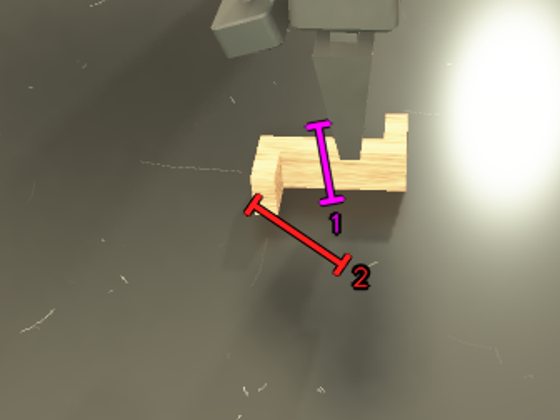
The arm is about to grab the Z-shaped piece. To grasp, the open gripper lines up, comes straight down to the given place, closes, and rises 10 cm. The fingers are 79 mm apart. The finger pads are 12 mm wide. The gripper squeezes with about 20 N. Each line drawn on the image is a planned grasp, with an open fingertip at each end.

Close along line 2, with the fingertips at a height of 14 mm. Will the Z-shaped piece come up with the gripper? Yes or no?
No
